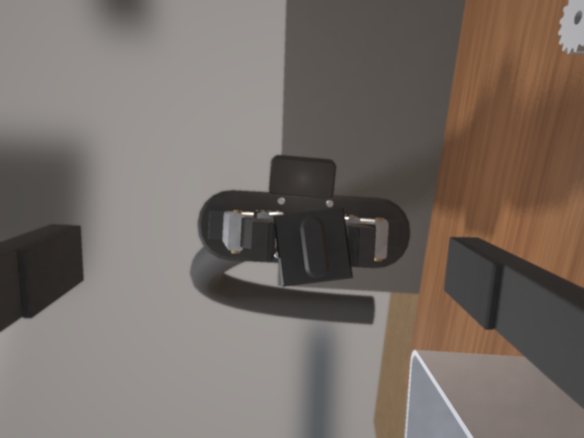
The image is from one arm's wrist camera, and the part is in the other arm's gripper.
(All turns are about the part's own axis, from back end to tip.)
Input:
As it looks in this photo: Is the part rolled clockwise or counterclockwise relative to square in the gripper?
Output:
Counterclockwise
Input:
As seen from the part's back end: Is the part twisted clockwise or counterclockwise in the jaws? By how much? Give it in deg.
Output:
10 degrees clockwise
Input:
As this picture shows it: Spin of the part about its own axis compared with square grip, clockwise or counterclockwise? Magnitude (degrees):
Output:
10 degrees counterclockwise
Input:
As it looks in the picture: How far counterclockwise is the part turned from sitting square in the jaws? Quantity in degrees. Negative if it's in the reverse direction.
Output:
10
